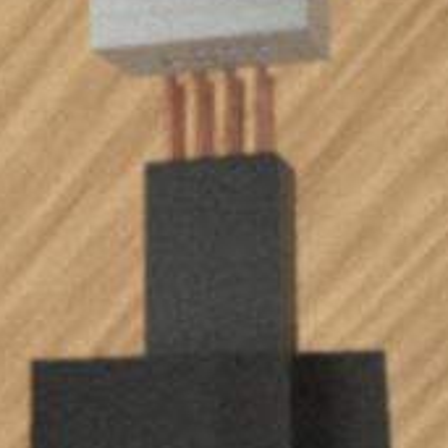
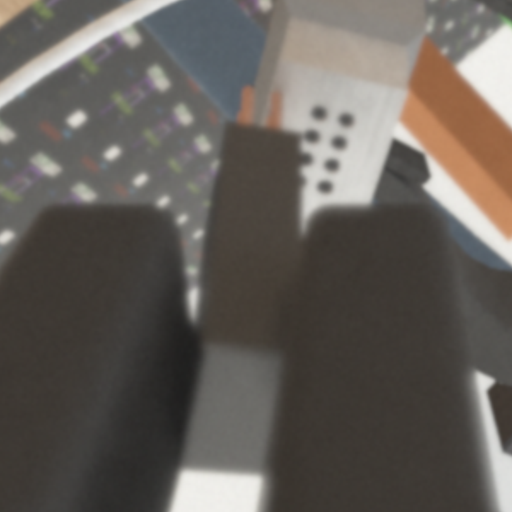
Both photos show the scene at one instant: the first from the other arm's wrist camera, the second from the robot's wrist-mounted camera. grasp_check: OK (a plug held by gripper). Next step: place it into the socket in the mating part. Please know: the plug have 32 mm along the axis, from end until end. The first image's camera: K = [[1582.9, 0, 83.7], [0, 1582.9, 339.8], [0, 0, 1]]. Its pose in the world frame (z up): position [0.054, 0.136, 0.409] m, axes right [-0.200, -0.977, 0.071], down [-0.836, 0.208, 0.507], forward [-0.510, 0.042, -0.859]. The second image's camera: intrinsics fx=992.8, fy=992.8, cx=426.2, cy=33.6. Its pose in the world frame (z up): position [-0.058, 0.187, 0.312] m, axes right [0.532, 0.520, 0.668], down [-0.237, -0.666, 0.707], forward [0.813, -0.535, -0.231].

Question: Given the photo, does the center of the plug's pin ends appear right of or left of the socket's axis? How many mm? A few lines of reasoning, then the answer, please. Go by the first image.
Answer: Tip at [219, 76], socket at [213, 55]
Gap along the axis ≈ 0.3 mm
Pushed straight in, it lands at [219, 72]
Its miss has a component of 5.5 px right
Scale that way ≈ 12.52 px/mm
Offset = 5.5 / 12.52 = 0.4 mm
So: 0.4 mm right
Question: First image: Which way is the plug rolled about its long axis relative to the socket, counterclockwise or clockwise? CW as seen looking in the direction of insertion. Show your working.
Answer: Across its tip, its midline runs from [170, 81] to [269, 71]
Matched to the socket, that would run from [170, 80] to [270, 71]
So it's rolled about 2° counterclockwise
So: Counterclockwise
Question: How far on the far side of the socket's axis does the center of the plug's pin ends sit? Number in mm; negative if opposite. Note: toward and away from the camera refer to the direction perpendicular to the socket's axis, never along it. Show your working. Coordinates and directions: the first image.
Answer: The first image: tip at [219, 76], socket at [213, 55]
The second image: tip at [255, 128], socket at [321, 151]
Let g be the gap along the axis, d the offset away from the first image's camera, and s the offset to the right in the first image
s ≈ 0.4 mm
In the first image it looks 1.7 mm out along the axis: 0.98 g + 0.22 d = 1.7
In the second image it looks -6.1 mm across the axis (right is positive): -0.93 d - 0.36 s = -6.1
Solving: g = 0.3 mm, d = 6.4 mm
So: 6.4
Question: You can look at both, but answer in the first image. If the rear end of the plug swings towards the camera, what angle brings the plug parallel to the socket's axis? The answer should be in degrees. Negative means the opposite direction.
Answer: -5
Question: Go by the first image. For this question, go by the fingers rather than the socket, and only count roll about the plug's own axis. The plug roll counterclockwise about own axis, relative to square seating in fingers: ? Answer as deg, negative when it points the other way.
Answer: -15
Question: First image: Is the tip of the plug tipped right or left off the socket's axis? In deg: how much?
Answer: 1° right
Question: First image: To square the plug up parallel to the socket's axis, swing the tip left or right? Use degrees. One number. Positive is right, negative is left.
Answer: -1
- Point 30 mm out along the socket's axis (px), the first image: [223, 439]
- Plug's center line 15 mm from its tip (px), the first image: [221, 255]
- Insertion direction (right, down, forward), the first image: [-0.02, -1.00, 0.04]
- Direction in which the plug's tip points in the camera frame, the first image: [0.00, -0.99, 0.14]
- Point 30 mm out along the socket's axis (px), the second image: [290, 413]
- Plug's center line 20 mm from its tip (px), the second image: [245, 285]
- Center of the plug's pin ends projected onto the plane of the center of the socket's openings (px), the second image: [255, 126]
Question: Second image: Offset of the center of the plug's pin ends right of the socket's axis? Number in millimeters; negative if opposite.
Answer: -6.2
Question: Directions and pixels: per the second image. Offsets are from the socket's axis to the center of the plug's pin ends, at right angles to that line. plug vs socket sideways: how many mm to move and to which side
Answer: 6.2 mm, right
